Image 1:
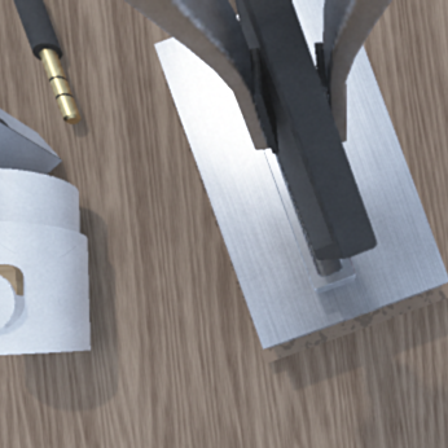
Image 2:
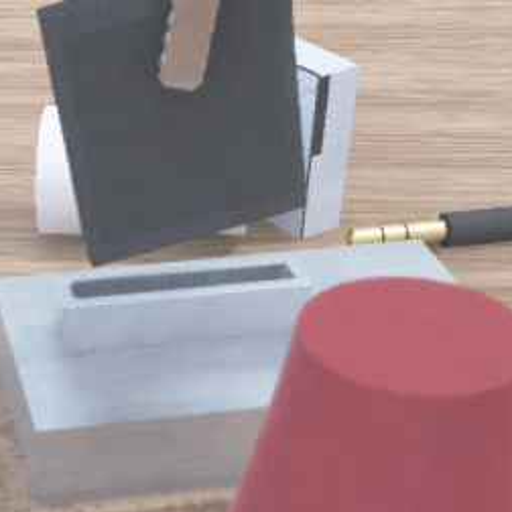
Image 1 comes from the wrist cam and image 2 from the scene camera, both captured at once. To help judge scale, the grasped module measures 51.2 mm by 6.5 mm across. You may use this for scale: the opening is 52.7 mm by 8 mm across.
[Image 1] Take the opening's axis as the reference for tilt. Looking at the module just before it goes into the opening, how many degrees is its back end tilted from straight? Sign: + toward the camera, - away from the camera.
+11°
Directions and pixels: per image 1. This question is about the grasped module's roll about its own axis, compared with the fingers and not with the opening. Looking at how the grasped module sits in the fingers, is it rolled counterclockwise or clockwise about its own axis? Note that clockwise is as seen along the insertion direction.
Counterclockwise
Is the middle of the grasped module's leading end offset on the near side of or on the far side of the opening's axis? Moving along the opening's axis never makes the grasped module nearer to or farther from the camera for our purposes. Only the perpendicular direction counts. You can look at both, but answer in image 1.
Far side
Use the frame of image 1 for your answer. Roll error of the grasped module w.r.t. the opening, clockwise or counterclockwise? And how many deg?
1° counterclockwise
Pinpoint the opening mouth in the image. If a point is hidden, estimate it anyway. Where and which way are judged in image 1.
(303, 196)
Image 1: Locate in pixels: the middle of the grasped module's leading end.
(296, 174)
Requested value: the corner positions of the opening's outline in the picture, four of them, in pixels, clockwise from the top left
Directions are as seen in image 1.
(264, 124), (287, 115), (343, 269), (320, 277)
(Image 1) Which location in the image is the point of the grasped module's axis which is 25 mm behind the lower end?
(298, 153)
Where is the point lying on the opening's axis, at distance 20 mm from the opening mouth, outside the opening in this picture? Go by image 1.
(296, 172)
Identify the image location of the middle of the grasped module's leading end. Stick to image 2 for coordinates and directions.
(196, 231)
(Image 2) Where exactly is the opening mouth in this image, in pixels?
(182, 279)
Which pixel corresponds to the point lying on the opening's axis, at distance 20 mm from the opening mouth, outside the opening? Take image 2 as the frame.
(187, 200)
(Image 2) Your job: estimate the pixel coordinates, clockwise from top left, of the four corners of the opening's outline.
(68, 282), (286, 261), (296, 277), (74, 298)
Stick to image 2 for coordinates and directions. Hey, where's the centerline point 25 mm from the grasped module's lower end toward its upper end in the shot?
(183, 134)
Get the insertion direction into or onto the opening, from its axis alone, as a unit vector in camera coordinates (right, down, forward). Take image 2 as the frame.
[0.02, 0.80, 0.60]
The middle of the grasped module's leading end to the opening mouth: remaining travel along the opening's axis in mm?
12.1 mm
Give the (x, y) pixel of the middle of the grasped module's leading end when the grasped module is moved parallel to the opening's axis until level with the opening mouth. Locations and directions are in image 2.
(193, 278)
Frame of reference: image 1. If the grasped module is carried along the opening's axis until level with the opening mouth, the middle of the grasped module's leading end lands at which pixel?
(300, 188)
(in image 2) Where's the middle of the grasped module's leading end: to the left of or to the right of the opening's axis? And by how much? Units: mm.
2.6 mm right
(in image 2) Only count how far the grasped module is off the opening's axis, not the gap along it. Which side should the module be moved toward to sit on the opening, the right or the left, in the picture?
left
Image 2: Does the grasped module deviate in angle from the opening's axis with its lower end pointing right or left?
Right
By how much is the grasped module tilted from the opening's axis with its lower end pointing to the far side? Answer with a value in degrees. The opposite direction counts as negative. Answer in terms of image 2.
7
